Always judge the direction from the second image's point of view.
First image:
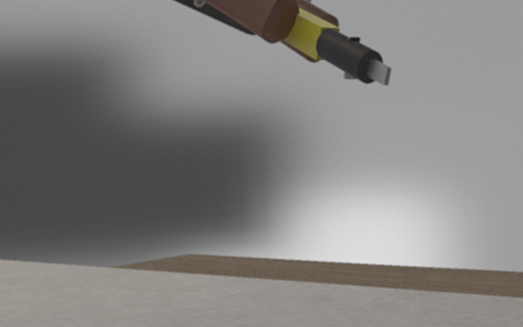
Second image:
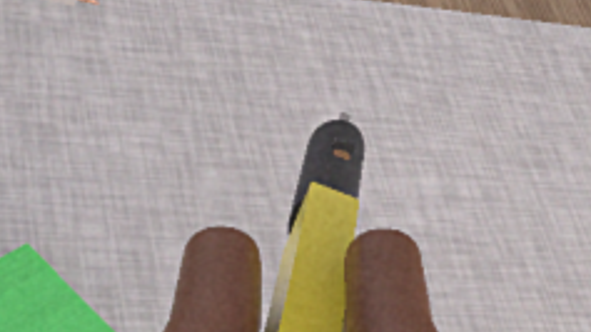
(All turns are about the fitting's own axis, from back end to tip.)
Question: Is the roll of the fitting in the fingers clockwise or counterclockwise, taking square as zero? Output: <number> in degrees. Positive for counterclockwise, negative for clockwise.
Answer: -20
